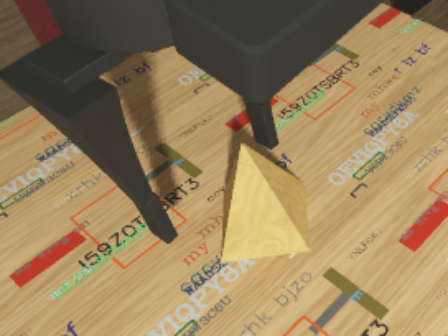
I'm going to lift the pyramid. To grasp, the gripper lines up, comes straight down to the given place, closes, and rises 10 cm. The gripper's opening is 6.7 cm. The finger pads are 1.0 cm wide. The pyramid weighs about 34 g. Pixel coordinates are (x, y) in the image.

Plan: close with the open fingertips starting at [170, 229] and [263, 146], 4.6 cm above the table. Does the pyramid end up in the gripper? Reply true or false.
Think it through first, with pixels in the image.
Way in: clear.
The fingers overlap it by 1.8 cm from their tips.
They meet a corner or a slope.
That's too steep for friction to hold.
Answer: false
